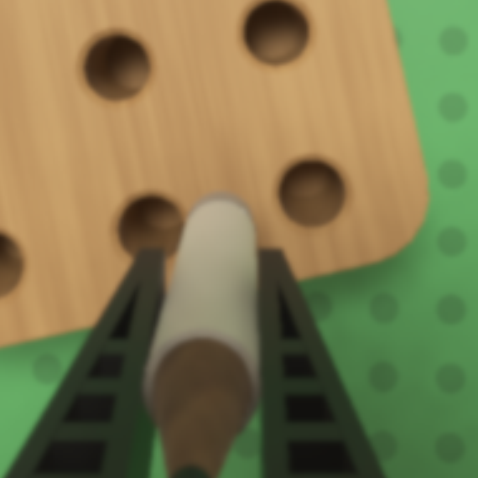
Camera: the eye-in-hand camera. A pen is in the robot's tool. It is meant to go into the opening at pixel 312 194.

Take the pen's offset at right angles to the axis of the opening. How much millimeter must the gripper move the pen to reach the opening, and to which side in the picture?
15 mm to the right

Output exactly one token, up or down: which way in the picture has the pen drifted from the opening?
down
